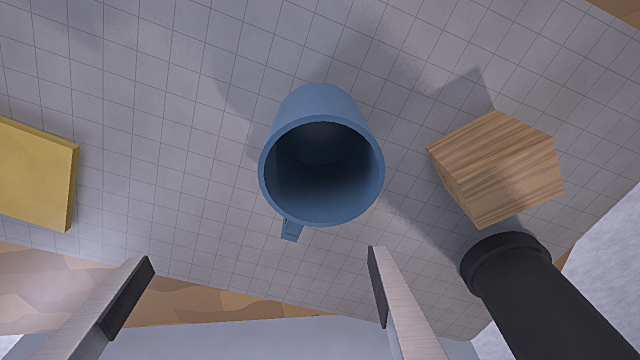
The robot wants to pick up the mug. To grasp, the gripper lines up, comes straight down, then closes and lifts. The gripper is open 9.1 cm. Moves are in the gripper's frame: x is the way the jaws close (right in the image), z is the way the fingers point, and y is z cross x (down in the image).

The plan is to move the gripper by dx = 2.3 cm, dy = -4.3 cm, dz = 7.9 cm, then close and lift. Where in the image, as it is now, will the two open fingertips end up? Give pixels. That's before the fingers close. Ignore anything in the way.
(233, 109) and (387, 102)

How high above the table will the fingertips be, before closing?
6.3 cm

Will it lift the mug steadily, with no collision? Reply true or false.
false
